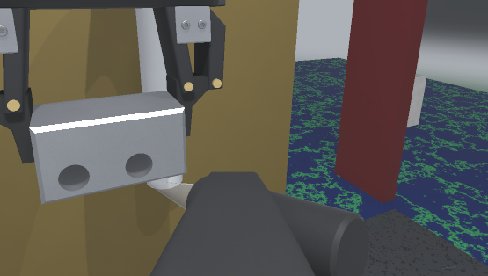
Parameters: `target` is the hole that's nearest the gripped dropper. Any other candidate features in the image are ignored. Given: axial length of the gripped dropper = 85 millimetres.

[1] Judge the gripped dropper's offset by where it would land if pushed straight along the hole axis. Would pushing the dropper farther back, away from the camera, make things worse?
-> No

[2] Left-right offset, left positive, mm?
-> -2 mm

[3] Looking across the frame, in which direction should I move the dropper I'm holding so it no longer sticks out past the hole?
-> To the left.

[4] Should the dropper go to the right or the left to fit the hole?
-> It should go to the left.

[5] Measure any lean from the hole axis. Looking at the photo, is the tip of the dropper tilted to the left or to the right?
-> To the left.

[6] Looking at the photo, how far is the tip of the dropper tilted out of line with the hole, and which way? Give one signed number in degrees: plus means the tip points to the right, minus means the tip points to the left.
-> -23°

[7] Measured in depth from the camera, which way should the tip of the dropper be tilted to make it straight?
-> Toward the camera
